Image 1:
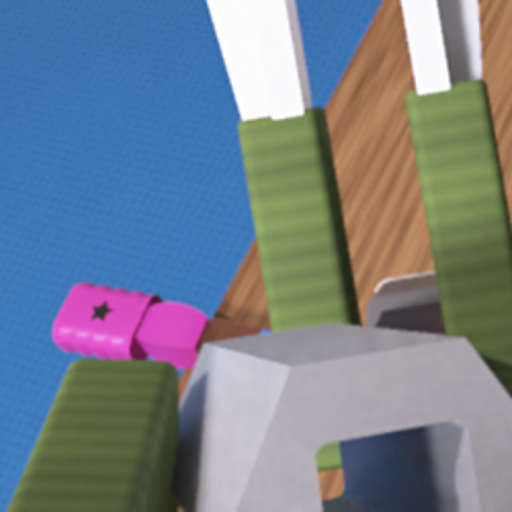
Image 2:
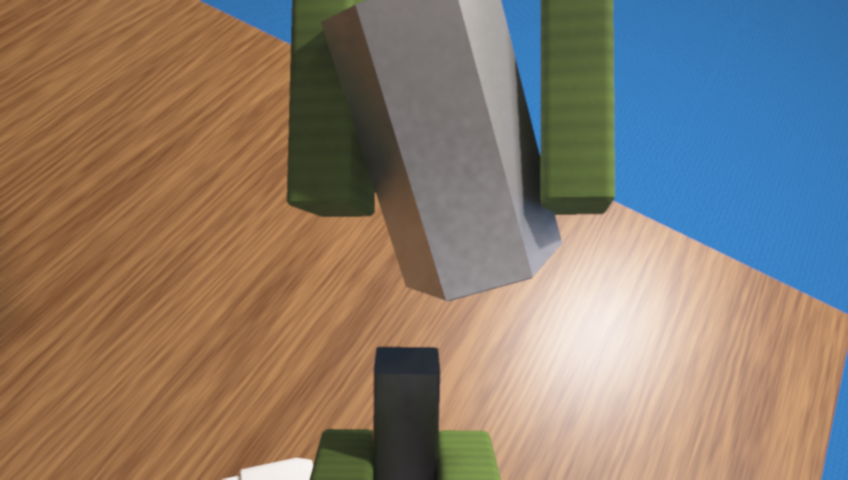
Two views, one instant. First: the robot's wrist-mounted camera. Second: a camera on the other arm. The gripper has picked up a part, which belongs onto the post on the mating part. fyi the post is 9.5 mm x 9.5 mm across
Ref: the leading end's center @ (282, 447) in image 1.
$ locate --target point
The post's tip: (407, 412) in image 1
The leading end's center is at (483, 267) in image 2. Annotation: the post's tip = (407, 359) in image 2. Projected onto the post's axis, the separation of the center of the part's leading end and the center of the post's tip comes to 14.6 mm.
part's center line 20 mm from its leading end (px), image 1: (336, 477)
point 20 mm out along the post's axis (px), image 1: (403, 447)
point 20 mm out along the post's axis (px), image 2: (408, 227)
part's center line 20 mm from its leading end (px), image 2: (444, 129)
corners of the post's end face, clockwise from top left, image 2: (376, 346), (438, 347), (440, 374), (372, 373)
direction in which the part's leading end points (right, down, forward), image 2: [0.29, 0.92, 0.26]
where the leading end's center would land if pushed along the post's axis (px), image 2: (479, 363)
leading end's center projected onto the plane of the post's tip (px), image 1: (298, 421)

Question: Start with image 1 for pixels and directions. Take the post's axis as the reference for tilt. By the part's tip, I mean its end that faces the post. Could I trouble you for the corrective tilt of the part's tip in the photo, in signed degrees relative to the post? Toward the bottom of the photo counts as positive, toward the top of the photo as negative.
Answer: -3°

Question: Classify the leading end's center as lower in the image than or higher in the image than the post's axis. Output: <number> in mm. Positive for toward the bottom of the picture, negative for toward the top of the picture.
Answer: +1.0

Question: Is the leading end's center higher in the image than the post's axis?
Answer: no

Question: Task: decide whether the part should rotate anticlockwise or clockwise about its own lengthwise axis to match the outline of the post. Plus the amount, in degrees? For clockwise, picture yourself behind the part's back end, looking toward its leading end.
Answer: 1° anticlockwise

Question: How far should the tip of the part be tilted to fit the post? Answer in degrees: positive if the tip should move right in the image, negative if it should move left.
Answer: +17°

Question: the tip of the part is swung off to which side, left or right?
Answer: left
